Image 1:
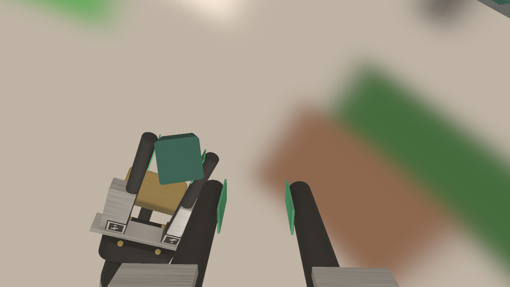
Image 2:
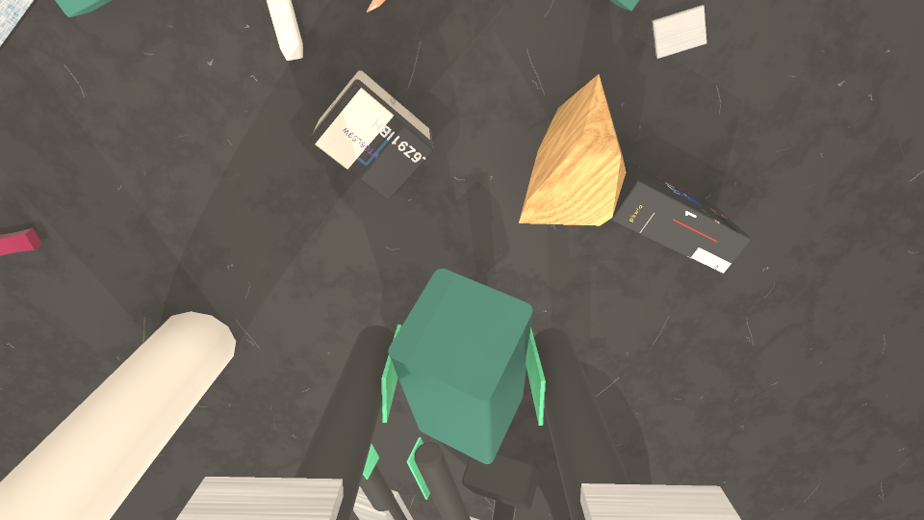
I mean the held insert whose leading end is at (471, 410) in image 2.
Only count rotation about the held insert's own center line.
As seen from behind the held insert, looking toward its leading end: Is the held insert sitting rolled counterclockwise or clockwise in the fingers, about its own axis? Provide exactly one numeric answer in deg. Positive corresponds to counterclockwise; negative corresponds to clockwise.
-25.9
